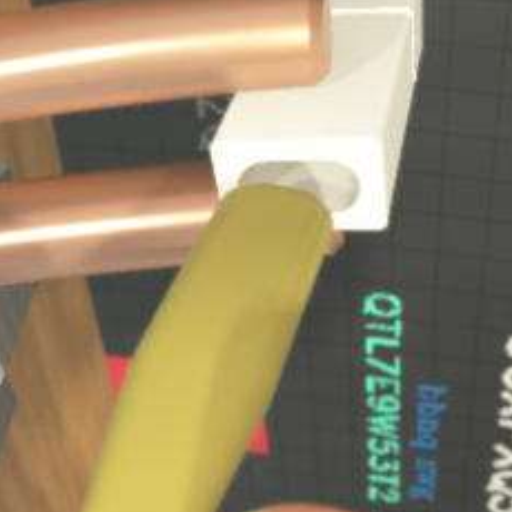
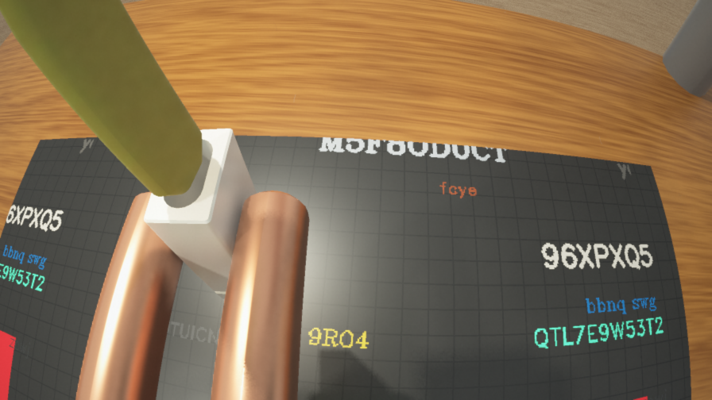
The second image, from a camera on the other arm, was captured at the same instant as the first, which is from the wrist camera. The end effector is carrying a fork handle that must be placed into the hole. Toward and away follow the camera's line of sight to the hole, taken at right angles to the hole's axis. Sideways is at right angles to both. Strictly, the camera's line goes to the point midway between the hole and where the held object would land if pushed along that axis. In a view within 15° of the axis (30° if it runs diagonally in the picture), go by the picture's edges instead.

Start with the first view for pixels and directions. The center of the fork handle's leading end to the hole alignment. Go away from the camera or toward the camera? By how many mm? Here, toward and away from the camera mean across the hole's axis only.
Toward, 1.4 mm

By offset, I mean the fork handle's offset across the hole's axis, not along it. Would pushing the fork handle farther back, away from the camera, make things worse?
Yes

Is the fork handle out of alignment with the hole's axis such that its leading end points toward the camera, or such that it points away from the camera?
Away

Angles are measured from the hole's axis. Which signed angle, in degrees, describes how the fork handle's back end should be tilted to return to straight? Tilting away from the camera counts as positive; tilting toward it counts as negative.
+6°

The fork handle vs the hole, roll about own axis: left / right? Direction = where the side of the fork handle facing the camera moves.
Right

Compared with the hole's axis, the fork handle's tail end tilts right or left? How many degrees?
Left, 4°

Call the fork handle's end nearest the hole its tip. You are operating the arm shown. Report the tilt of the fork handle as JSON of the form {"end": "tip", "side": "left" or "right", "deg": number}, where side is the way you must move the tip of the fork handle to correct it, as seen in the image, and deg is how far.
{"end": "tip", "side": "left", "deg": 4}

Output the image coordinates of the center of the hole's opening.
(298, 187)

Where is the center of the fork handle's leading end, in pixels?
(284, 200)

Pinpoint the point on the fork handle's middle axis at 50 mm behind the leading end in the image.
(154, 490)

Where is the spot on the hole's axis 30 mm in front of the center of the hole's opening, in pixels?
(248, 358)

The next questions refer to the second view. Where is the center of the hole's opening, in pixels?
(188, 171)

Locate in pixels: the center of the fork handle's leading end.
(187, 174)

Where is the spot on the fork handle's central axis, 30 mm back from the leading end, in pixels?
(83, 35)

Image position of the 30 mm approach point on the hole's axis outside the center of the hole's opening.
(113, 27)

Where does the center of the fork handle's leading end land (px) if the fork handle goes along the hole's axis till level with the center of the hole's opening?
(190, 178)

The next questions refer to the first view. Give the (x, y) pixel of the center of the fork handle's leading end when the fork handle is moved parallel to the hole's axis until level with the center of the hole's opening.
(286, 193)

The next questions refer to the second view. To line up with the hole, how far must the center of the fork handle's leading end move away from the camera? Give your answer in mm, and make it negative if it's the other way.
1.8
